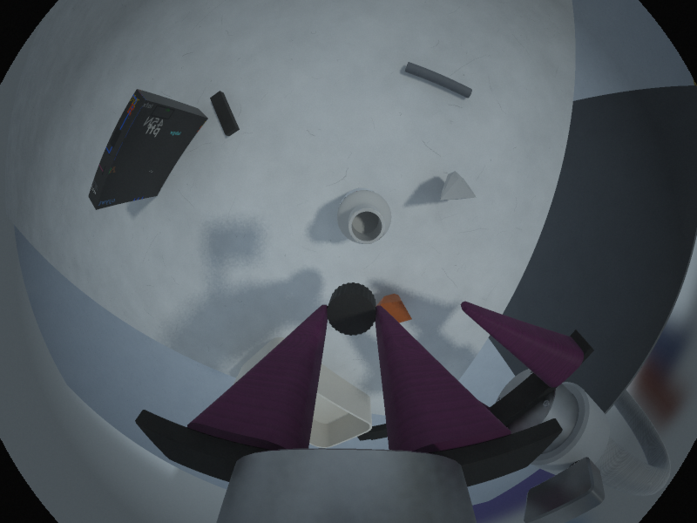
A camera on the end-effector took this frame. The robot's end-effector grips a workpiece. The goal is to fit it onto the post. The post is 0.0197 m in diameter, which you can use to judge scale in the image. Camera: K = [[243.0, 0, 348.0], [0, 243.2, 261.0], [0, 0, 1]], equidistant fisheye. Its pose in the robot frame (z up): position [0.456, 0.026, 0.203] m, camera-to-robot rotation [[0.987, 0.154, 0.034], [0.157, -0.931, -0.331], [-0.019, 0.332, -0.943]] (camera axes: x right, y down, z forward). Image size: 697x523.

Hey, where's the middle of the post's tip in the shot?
(366, 226)
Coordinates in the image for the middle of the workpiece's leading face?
(352, 303)
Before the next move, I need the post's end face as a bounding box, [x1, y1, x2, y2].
[348, 208, 385, 244]
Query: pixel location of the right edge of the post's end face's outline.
(385, 225)
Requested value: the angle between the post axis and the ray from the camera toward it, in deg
12
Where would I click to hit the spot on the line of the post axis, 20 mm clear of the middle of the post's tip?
(369, 235)
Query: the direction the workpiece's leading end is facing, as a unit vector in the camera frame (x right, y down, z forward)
[0.09, -0.31, 0.95]
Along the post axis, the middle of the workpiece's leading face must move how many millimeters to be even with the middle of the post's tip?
Hard to tell when looking along the axis: roughly 0 to 13 mm. A look from the side would help.
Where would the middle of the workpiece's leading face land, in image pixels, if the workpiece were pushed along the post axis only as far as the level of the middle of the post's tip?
(352, 299)
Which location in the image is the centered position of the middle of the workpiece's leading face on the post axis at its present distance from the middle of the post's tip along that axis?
(367, 228)
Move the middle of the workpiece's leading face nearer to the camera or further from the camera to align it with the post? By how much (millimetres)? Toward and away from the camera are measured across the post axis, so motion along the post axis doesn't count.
42 mm nearer
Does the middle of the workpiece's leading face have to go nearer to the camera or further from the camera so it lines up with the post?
nearer
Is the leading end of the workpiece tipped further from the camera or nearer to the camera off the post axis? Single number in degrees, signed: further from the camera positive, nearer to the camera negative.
1
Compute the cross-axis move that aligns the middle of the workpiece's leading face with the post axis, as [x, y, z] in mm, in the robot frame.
[0.2, 43.6, 0.0]
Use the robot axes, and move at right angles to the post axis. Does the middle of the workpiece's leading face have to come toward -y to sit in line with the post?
no
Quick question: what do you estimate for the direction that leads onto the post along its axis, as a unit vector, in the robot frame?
[0.00, 0.00, -1.00]
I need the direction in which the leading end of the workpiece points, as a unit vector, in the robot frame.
[0.07, -0.01, -1.00]
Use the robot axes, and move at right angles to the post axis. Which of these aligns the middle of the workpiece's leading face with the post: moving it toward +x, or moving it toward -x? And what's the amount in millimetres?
0 mm
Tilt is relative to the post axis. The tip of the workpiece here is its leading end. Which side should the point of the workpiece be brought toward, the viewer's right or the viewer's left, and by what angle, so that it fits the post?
The viewer's left, 4°
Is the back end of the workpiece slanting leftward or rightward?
It slants leftward.
